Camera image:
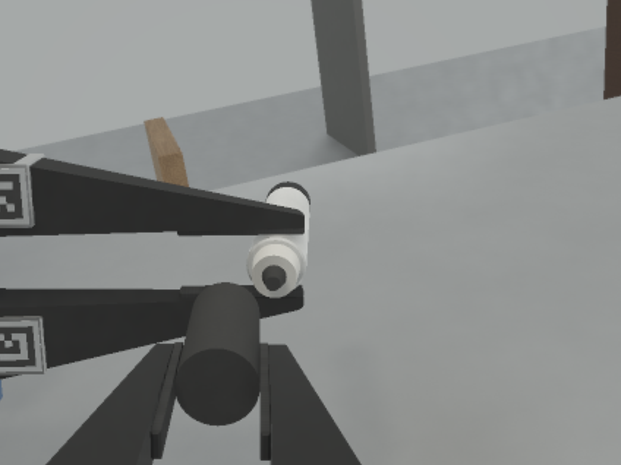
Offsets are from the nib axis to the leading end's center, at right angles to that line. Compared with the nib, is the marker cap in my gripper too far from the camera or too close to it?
It's too far from the camera.

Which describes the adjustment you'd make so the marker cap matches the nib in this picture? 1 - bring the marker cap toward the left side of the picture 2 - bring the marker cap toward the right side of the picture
2

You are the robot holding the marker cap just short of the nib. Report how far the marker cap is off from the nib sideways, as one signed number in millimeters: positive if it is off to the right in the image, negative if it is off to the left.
-9.5 mm

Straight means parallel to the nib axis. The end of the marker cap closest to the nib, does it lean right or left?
It leans left.
